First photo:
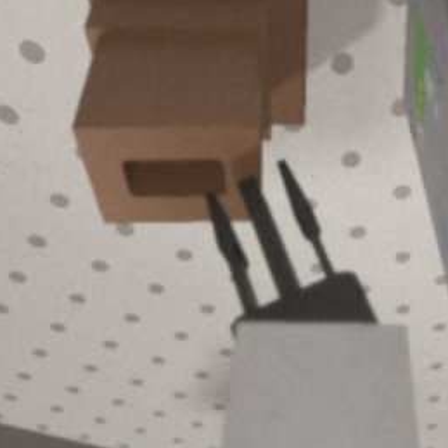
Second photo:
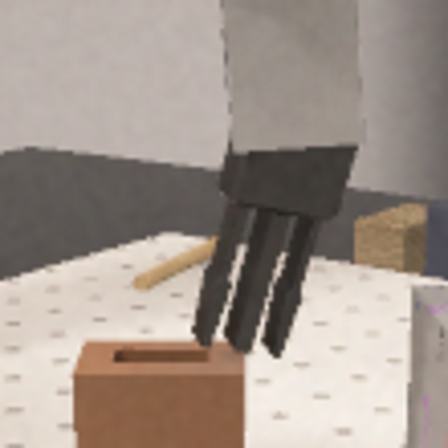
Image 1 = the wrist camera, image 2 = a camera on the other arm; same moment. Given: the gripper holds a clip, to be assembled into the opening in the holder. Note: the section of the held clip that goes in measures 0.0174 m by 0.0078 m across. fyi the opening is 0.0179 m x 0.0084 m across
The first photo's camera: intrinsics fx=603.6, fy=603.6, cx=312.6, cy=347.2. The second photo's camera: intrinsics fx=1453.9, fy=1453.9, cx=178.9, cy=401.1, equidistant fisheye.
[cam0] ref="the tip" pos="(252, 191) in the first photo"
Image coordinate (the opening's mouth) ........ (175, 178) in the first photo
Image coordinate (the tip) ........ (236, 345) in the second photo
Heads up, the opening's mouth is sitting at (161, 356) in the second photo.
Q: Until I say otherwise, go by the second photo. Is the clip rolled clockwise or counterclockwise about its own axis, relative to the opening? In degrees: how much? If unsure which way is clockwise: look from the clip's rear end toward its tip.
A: counterclockwise, 18 degrees
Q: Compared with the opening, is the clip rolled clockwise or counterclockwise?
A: counterclockwise
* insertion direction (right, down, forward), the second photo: [0.01, 0.94, 0.33]
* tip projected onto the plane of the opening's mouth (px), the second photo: (236, 357)
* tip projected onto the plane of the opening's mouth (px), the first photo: (252, 182)
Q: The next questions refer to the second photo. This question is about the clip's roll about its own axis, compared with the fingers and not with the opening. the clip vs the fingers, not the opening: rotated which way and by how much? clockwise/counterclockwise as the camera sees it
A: counterclockwise, 16°
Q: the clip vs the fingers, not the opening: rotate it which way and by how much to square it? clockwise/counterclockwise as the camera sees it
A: clockwise, 16°
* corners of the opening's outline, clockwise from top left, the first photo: (120, 160), (223, 159), (227, 196), (130, 197)
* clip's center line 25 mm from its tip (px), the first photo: (292, 296)
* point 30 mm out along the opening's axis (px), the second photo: (159, 196)
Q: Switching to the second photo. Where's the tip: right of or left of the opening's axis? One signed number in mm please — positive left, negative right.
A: -14
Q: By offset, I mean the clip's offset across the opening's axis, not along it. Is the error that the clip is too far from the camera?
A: No
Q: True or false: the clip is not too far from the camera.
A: True
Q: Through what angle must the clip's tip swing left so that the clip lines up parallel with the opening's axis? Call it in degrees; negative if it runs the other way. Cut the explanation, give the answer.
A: -15
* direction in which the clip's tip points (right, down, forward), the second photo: [-0.25, 0.89, 0.37]
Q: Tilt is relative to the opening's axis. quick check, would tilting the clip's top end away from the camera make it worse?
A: no
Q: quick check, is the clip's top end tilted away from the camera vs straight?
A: no
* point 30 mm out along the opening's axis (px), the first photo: (160, 307)
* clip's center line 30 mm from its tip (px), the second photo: (280, 192)
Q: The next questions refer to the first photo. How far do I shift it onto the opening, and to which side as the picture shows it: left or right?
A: 14 mm to the left
